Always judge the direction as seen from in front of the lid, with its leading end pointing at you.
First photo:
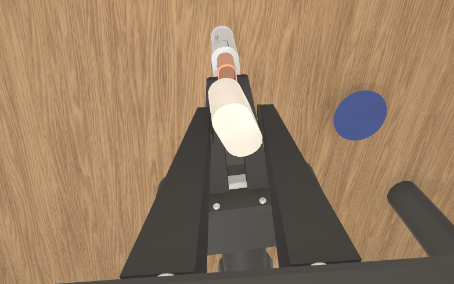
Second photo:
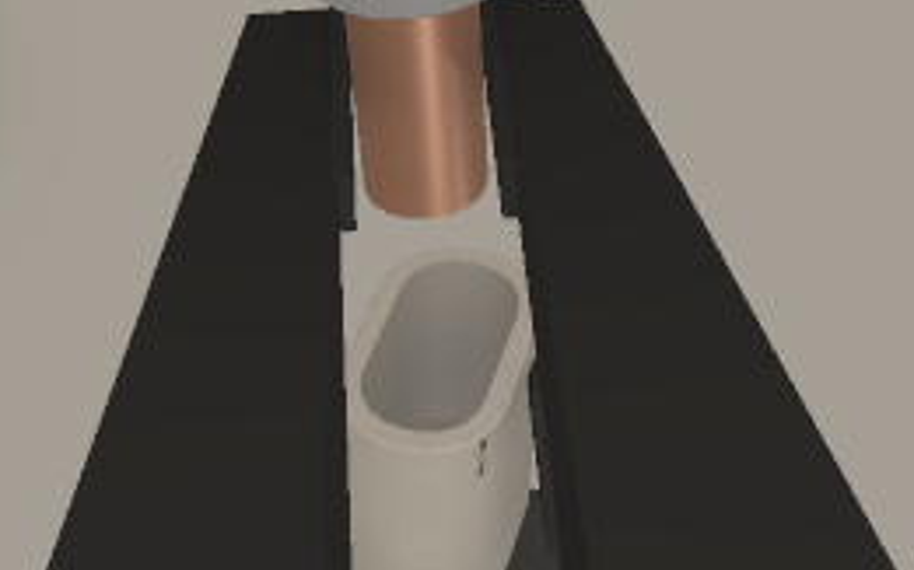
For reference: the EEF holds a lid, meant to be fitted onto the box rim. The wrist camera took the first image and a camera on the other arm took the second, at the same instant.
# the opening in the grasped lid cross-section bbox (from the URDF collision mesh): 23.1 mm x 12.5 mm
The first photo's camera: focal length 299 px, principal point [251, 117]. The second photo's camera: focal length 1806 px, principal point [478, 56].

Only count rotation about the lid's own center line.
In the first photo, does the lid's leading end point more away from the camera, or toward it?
Away

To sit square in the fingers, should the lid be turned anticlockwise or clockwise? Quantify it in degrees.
Anticlockwise, 22.9°
